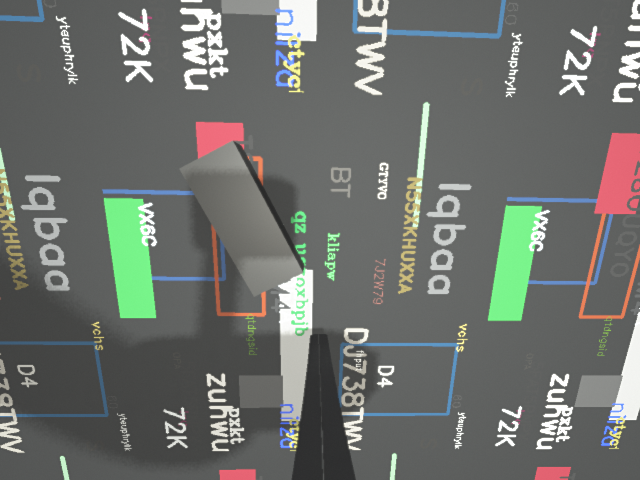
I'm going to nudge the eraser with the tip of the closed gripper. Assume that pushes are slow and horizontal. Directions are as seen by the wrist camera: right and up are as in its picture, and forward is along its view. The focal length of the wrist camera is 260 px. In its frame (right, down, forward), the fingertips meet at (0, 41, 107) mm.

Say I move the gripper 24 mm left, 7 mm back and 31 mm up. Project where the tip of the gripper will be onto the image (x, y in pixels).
(255, 267)

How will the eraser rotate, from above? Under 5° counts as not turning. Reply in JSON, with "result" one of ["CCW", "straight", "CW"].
{"result": "CW"}
